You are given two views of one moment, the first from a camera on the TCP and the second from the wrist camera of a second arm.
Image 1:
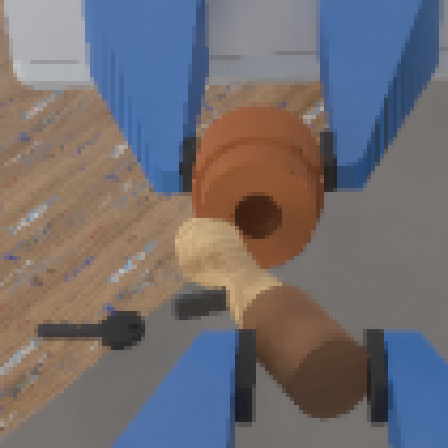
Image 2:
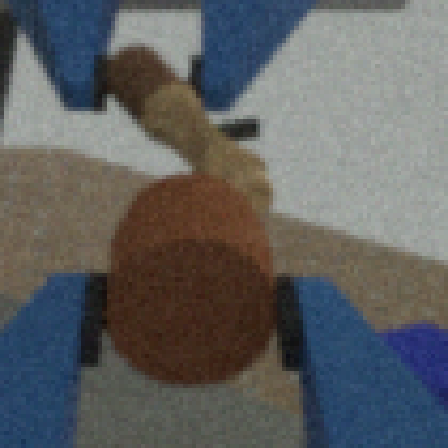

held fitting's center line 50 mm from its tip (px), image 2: (140, 81)
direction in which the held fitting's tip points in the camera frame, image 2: [0.37, 0.46, -0.81]
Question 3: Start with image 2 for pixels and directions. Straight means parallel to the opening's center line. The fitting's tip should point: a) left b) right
a
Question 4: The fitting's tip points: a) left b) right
b
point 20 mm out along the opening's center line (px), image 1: (256, 268)
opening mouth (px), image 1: (257, 216)
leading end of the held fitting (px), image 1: (195, 236)
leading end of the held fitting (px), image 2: (255, 201)
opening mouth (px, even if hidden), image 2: (190, 233)
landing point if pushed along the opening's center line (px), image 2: (258, 229)
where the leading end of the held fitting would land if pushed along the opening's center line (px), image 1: (198, 212)
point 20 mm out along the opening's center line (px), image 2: (189, 177)
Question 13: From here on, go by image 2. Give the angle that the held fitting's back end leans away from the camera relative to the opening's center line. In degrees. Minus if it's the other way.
-4.2
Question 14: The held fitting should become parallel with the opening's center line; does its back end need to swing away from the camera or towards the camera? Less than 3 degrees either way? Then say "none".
away
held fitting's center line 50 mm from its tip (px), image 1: (320, 366)
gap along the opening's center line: 0.0095 m
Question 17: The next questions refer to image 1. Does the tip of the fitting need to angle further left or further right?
Further right
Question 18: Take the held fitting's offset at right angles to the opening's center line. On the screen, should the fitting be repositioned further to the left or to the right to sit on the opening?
It should be repositioned further to the right.
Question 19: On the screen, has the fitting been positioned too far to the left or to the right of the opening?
It has been positioned too far to the left.
